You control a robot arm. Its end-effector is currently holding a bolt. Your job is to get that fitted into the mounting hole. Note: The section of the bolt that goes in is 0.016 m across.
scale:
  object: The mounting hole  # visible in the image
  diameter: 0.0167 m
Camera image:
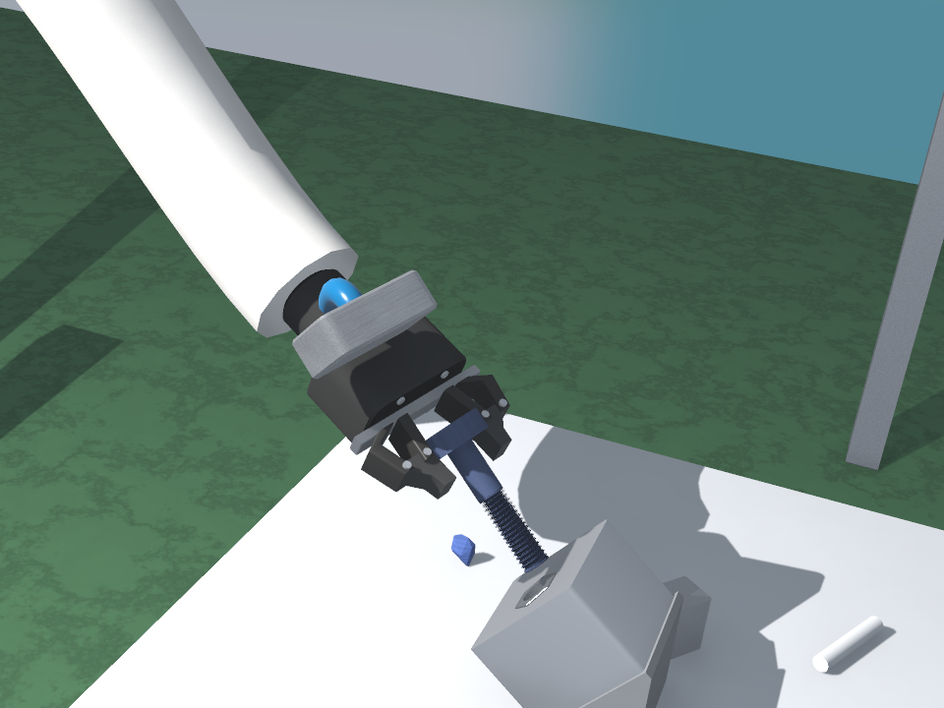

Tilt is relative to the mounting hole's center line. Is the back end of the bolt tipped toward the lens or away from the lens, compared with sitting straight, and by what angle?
Away from the lens, 6°

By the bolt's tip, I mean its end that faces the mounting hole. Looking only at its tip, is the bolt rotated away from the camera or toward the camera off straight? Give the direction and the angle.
Toward the camera, 6°

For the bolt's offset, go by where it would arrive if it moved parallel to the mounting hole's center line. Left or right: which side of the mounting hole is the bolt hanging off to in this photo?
right

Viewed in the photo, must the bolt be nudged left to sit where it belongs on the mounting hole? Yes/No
Yes

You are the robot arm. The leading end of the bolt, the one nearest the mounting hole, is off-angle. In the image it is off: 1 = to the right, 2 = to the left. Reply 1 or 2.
2
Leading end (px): (537, 565)
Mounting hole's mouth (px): (534, 589)
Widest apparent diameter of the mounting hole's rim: 31 px
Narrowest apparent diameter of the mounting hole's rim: 7 px
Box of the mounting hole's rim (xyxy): [523, 579, 546, 600]
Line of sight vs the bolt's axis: 83°
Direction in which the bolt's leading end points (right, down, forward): [0.55, 0.83, -0.05]
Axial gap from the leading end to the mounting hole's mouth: 9.2 mm
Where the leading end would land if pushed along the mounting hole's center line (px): (548, 577)
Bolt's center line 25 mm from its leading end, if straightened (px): (506, 530)
